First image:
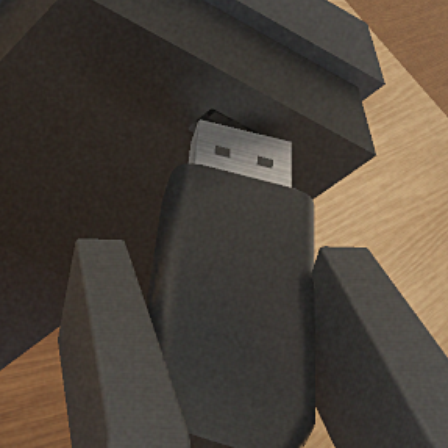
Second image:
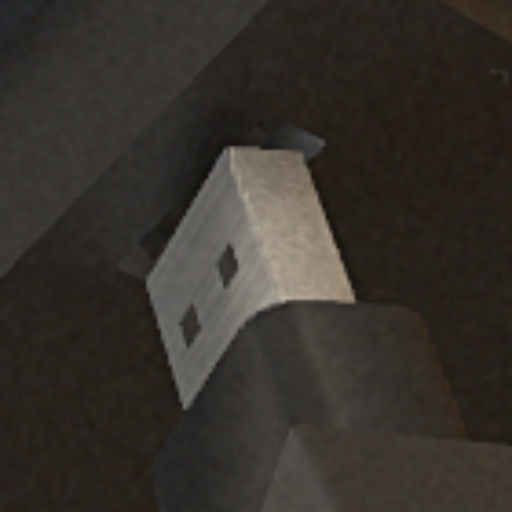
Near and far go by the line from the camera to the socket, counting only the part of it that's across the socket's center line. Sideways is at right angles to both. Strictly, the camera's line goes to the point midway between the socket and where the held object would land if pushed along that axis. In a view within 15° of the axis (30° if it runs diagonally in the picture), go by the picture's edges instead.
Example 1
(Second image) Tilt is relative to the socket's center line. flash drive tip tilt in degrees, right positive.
10
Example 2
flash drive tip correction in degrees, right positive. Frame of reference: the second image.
-10
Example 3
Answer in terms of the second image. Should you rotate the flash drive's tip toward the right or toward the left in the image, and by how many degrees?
Toward the left, 10°
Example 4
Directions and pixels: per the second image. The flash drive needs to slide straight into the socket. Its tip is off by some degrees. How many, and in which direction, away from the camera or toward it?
4 degrees, toward the camera.
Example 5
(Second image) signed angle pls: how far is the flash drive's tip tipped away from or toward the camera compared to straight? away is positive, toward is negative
-4°
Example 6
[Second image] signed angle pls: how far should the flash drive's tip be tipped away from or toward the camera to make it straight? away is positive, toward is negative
+4°
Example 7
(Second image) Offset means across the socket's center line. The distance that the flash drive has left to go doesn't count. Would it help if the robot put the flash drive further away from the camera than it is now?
Yes
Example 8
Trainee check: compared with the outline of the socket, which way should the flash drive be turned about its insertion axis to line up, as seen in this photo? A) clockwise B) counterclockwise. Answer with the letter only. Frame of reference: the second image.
A
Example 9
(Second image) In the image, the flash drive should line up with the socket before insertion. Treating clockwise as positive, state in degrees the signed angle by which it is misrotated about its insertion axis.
-26°
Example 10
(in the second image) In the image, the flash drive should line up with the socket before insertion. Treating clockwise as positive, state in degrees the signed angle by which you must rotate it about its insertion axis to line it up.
+26°
